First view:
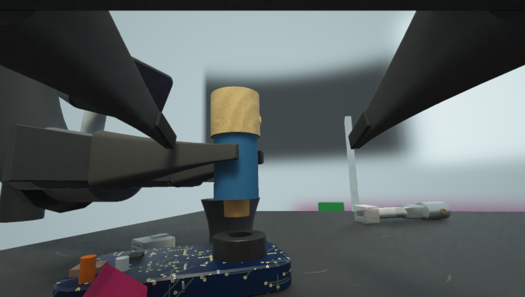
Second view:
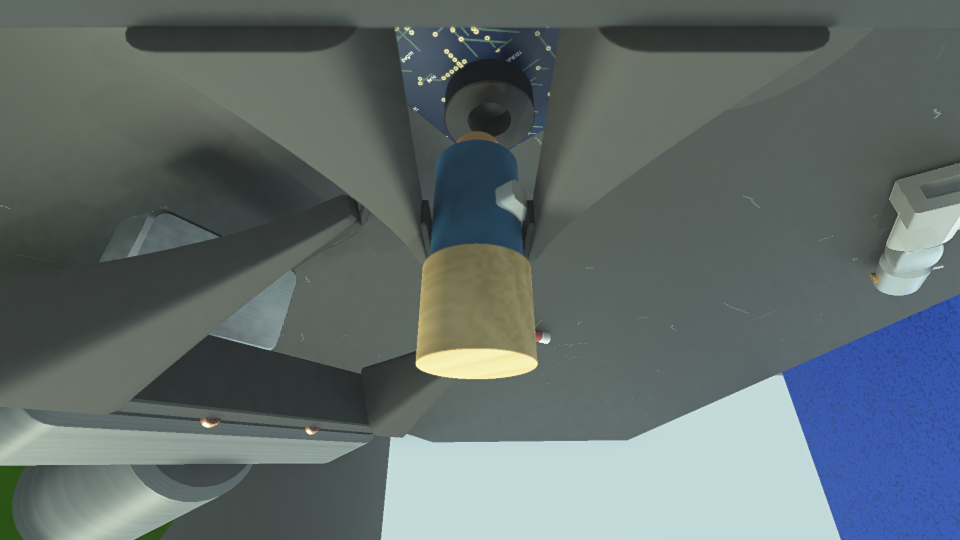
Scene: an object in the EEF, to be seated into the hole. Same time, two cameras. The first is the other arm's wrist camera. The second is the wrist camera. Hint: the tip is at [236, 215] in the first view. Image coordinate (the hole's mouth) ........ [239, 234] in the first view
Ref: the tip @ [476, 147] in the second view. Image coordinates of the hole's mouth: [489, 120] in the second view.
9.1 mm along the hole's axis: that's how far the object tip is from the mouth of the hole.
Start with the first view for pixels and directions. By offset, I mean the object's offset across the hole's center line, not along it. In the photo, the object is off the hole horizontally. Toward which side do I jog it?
The right side
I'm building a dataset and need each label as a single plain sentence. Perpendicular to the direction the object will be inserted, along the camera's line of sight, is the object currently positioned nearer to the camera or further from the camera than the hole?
It is positioned nearer to the camera.
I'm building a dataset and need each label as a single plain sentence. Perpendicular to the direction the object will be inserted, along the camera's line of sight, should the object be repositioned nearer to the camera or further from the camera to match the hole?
It should be repositioned further from the camera.
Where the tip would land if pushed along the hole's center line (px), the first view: [237, 236]
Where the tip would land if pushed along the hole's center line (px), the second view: [476, 122]
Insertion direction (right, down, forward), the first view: [0.03, 0.99, -0.16]
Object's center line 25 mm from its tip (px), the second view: [476, 225]
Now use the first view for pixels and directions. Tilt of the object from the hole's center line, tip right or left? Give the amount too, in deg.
0°
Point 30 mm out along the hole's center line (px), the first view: [238, 171]
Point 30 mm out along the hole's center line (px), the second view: [491, 209]
